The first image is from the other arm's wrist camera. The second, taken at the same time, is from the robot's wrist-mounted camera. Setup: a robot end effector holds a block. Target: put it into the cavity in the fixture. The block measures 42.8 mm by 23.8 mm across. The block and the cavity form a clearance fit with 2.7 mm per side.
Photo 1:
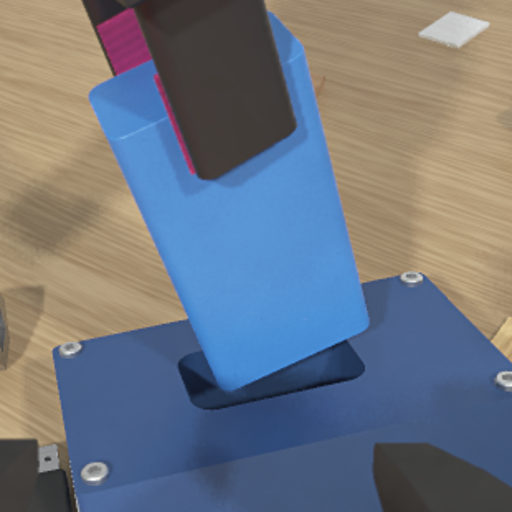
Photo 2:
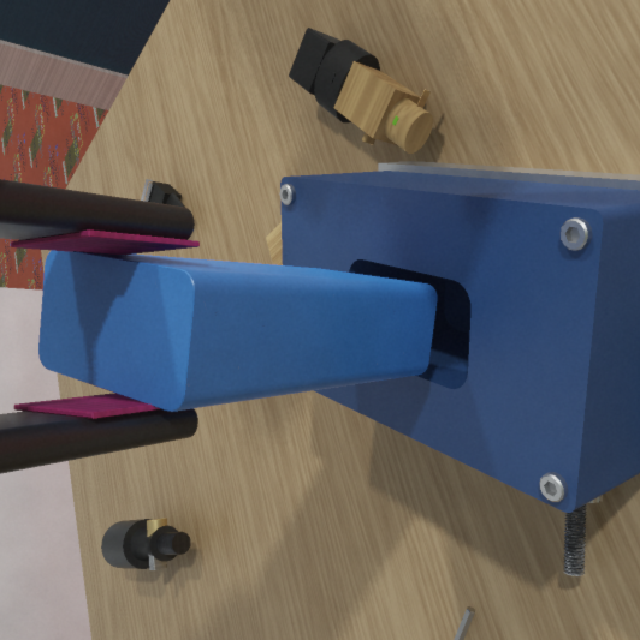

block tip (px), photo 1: x=282, y=331
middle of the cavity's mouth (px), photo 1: x=269, y=365
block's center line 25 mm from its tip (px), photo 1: x=259, y=266
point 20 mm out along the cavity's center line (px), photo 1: x=264, y=302
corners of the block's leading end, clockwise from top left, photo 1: x=196, y=336, x=337, y=272, x=374, y=326, x=223, y=395
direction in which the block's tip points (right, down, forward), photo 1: [0.31, 0.64, 0.70]
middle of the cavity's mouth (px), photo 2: x=403, y=320
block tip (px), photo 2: x=364, y=318
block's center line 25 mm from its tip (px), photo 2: x=306, y=320
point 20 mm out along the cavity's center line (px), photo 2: x=347, y=333
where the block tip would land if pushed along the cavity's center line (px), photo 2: x=393, y=312
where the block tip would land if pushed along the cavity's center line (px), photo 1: x=284, y=365
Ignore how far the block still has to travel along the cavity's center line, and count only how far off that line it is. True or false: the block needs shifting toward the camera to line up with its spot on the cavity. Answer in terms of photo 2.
True
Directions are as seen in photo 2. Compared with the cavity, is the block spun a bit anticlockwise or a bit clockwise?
anticlockwise
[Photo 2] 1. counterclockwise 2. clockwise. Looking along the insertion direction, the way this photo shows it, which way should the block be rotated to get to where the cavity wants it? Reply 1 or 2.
2
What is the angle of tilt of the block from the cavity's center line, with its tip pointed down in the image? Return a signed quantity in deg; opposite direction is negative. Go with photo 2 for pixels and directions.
6.2
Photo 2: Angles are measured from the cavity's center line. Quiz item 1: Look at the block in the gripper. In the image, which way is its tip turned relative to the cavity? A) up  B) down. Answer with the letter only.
B
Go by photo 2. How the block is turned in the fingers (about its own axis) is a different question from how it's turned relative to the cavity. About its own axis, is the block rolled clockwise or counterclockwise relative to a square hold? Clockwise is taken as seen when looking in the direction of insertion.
clockwise
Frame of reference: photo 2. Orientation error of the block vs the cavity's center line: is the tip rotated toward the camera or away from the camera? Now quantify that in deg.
away, 17.9°
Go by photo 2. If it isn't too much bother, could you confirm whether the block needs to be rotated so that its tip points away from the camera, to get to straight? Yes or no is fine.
No
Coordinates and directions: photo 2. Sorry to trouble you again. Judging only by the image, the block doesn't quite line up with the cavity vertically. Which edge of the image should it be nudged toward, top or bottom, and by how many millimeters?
Bottom, 3 mm
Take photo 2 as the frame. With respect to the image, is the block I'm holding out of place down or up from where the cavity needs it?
up
